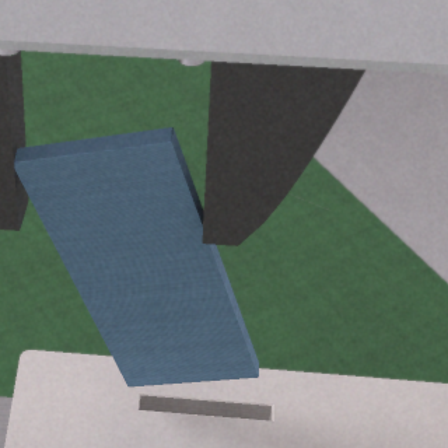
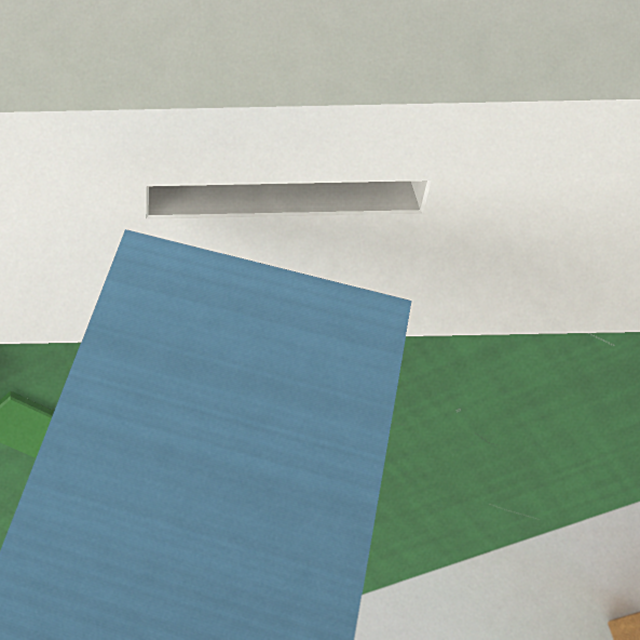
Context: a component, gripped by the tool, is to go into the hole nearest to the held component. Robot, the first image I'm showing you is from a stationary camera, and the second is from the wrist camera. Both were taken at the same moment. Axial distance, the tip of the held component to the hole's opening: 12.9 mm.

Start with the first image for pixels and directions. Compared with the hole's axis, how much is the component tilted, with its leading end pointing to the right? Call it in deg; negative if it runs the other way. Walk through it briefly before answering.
Leading end at (193, 375)
50 mm back along its center line: (141, 258)
If it were straight, that would be at (210, 238)
The difference has a component of 65.8 px to the left
At about 4.32 px/mm, that's 65.8 / 4.32 = 15.2 mm
Its tail end leans asin(15.2 / 50) = 18° that way, so its leading end points to the right
So: 18
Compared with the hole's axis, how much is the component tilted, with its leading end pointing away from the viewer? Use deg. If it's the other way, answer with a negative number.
8
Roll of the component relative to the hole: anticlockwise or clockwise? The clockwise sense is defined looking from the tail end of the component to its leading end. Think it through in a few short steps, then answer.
Across its leading end, its midline runs from (129, 380) to (259, 370)
Matched to the hole, that would run from (129, 383) to (259, 368)
So it's rolled about 3° clockwise
So: Clockwise
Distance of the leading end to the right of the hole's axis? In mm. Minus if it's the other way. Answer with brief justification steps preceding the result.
Leading end at (193, 375), hole at (206, 407)
Gap along the axis ≈ 12.9 mm
Pushed straight in, it lands at (189, 406)
Its miss has a component of 16.9 px to the left
Scale that way ≈ 3.74 px/mm
Offset = 16.9 / 3.74 = 4.5 mm
So: -4.5
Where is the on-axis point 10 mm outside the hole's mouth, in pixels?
(209, 383)
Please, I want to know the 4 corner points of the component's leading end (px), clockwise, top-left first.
(130, 373), (259, 363), (258, 378), (128, 387)
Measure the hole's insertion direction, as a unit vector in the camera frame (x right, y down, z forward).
[-0.04, 0.70, 0.71]
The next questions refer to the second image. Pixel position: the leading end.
(262, 273)
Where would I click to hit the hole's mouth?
(286, 200)
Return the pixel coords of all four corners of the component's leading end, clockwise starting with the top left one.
(125, 228), (412, 299), (403, 321), (124, 250)
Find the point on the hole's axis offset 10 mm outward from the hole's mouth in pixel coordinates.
(297, 254)
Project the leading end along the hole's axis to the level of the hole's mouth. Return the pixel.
(251, 202)
